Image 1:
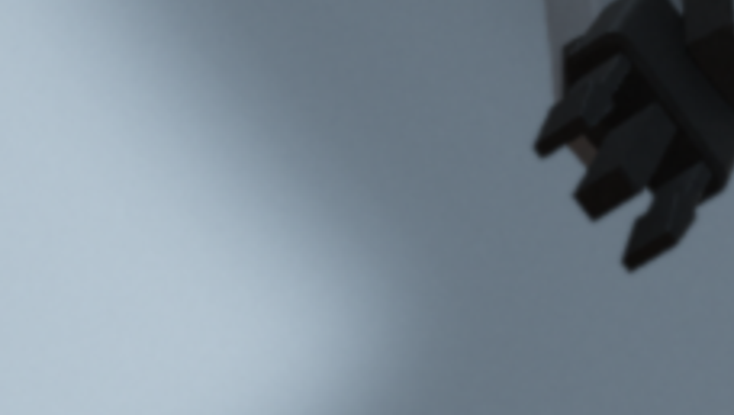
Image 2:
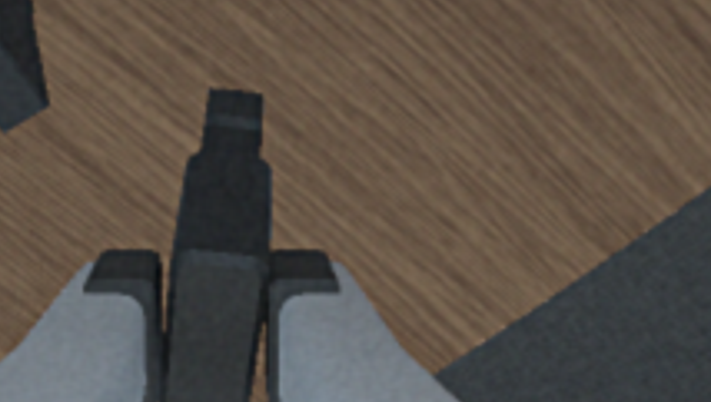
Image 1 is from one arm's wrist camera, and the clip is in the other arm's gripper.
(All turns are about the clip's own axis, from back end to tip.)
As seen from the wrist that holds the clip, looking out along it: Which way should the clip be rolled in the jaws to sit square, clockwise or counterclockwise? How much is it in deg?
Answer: counterclockwise, 6°

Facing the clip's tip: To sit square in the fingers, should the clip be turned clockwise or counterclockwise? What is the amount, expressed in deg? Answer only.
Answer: clockwise, 6°
